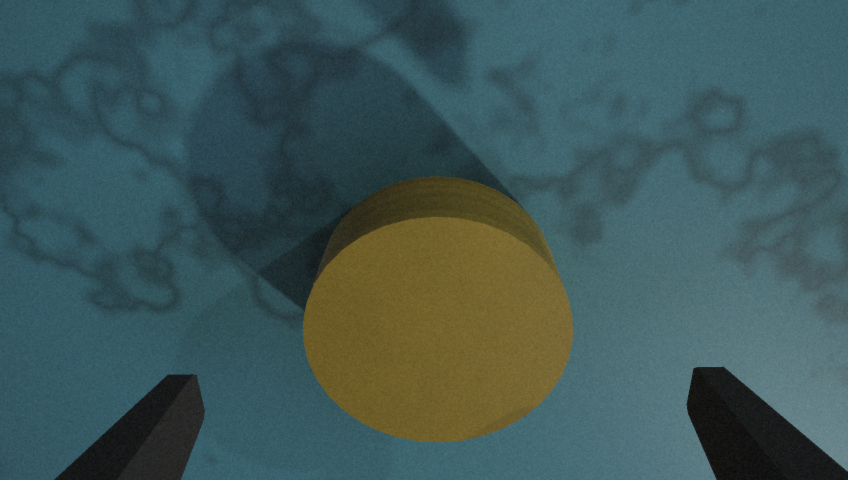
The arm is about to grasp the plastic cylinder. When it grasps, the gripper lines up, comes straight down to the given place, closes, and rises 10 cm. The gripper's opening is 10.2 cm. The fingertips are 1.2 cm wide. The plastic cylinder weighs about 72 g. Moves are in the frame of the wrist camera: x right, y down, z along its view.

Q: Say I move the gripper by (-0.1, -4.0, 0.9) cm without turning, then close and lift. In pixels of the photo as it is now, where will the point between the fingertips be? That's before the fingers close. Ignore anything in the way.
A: (439, 202)

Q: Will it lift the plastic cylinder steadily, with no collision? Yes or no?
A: No
